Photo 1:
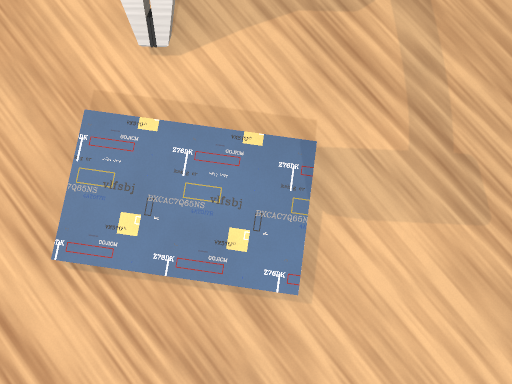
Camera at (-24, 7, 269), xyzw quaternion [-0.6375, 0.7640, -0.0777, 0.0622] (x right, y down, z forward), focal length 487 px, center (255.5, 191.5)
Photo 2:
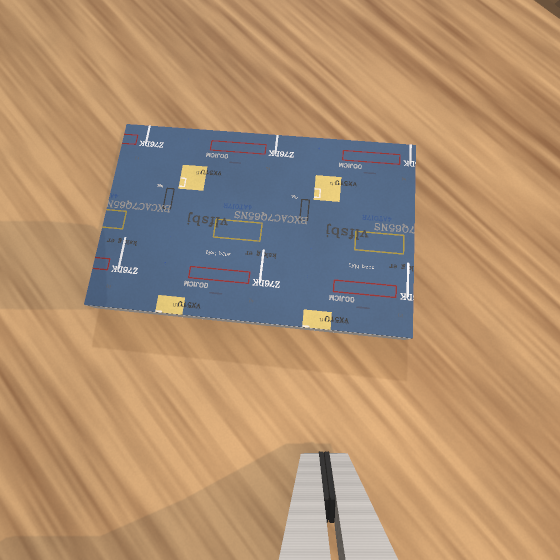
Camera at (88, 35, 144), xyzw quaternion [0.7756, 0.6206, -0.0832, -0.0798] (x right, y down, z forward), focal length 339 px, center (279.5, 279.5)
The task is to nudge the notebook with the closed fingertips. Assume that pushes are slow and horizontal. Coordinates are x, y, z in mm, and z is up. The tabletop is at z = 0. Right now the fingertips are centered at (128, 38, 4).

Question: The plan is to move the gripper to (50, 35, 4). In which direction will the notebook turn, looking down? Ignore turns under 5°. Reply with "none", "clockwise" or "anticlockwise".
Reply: none
